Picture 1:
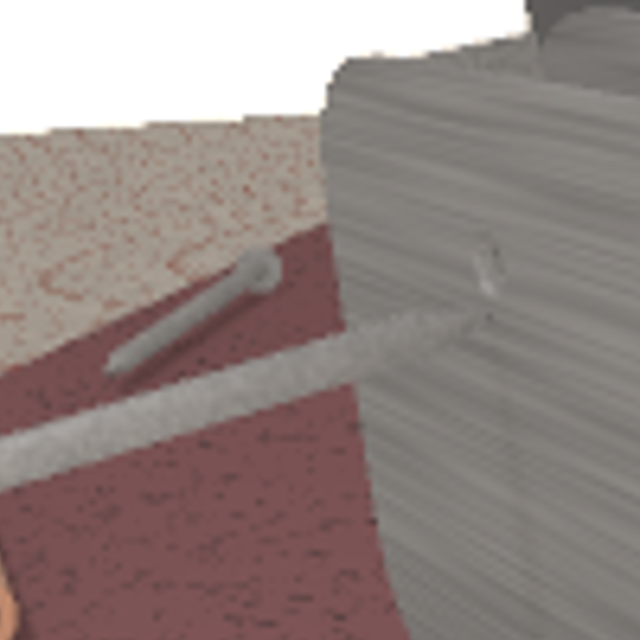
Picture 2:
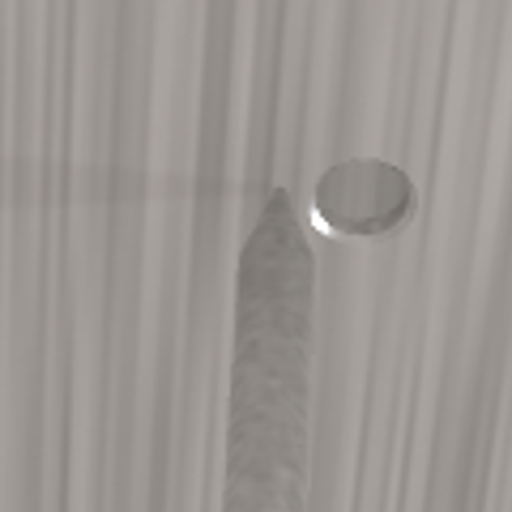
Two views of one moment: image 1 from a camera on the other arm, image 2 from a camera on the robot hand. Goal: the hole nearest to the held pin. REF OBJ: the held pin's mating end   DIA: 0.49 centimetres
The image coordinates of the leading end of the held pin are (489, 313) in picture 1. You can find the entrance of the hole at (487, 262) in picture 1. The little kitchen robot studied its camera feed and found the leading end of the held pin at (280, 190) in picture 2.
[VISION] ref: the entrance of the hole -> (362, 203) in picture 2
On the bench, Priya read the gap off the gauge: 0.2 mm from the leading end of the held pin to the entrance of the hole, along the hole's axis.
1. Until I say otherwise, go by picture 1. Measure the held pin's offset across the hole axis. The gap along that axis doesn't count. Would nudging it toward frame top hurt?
No
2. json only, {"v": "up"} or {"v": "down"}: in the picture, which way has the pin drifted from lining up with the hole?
{"v": "down"}
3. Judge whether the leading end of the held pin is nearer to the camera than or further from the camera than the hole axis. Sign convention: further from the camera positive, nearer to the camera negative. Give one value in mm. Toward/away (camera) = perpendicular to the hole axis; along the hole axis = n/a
2.2
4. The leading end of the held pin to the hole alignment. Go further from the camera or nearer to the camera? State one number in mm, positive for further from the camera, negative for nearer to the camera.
-2.2
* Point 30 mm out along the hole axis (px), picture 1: (210, 329)
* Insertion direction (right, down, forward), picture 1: [0.90, -0.25, 0.36]
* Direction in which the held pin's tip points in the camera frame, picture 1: [0.89, -0.29, 0.35]
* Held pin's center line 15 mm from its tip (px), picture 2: (272, 344)
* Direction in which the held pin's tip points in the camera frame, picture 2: [0.05, -0.52, 0.86]
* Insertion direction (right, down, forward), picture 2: [0.00, -0.52, 0.86]
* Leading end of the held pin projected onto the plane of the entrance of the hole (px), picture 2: (280, 189)
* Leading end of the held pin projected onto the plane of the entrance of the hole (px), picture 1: (491, 313)
